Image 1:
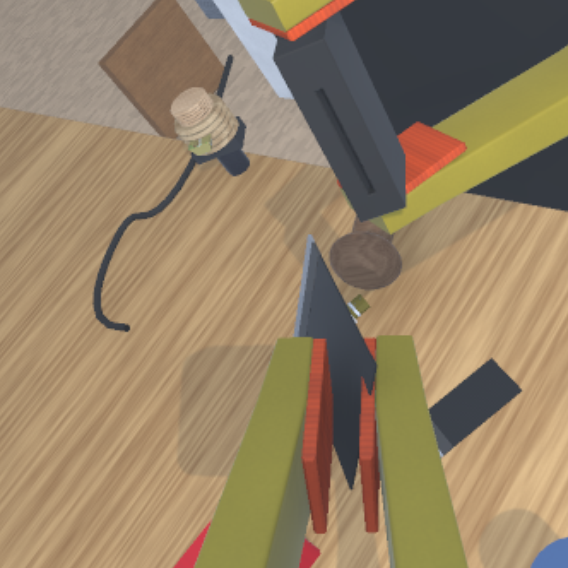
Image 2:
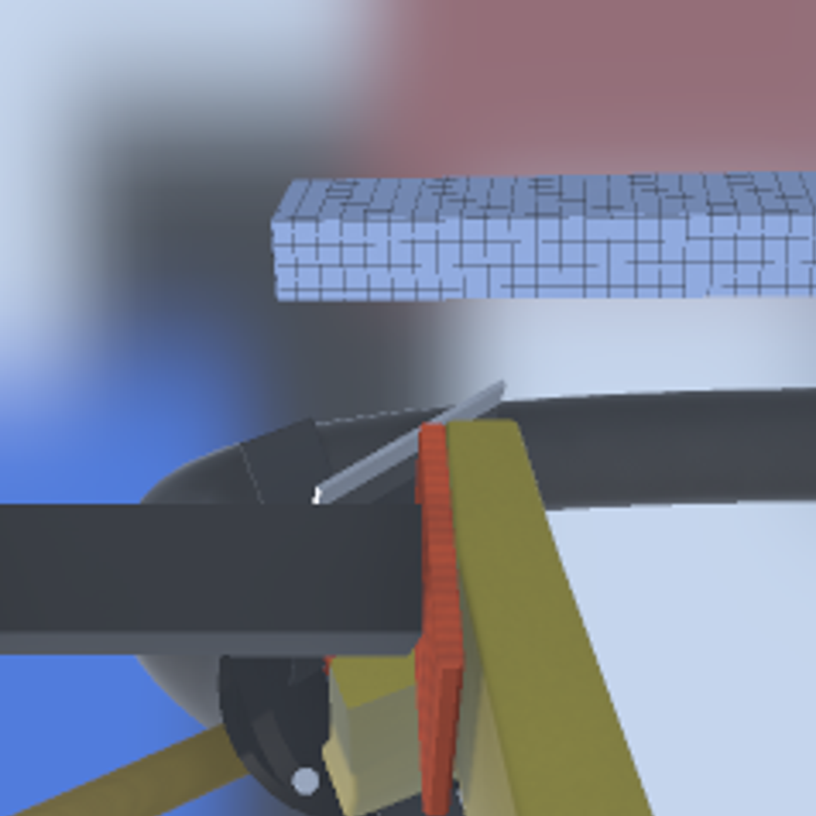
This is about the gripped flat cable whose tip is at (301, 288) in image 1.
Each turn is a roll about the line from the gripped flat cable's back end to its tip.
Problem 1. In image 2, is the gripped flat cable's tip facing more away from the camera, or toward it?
toward
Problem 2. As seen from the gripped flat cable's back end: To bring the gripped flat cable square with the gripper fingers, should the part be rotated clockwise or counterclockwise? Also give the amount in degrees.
counterclockwise, 12 degrees
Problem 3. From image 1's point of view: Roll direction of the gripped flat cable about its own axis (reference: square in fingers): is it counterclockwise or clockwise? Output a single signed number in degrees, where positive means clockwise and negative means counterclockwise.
12
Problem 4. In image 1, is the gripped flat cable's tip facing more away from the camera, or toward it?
away
